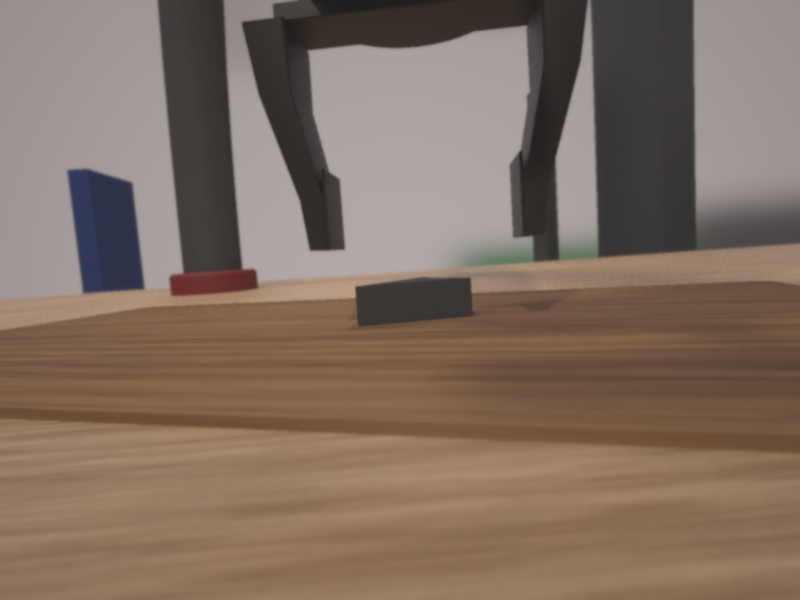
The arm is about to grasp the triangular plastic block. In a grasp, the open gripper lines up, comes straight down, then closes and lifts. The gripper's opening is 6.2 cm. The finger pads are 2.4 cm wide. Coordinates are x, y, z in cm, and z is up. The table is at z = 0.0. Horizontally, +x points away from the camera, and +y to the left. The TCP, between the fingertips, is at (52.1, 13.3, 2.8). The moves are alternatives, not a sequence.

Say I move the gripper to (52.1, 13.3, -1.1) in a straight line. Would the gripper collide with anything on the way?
Yes

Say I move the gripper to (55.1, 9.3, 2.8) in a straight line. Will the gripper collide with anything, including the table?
No.

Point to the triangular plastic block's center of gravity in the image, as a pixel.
(417, 298)

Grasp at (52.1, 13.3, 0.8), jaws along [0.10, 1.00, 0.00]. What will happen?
It's held firmly, and lifts cleanly.

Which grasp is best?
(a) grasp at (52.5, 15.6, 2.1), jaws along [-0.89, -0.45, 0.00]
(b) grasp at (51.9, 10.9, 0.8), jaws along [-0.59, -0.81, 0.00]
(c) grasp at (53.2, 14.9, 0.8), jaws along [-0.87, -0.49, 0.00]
(c)

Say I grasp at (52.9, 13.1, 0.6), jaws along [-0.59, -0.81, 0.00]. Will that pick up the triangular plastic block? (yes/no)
yes
